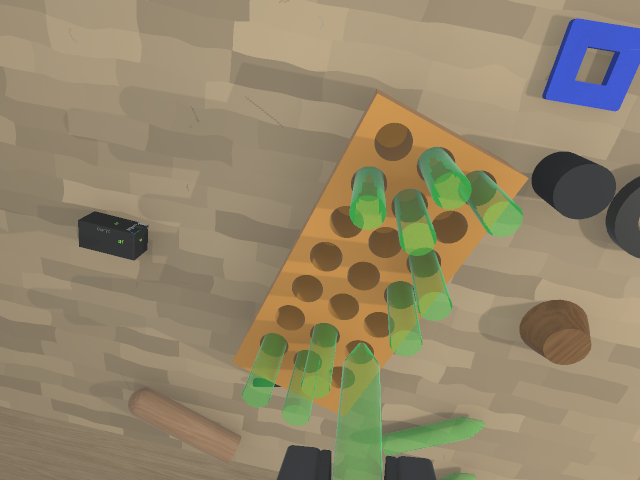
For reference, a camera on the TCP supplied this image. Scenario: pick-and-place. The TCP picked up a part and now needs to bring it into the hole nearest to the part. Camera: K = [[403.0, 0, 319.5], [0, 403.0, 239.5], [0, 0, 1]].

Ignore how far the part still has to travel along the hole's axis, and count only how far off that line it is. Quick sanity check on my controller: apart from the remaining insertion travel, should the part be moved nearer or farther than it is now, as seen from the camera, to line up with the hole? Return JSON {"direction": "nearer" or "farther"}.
{"direction": "nearer"}
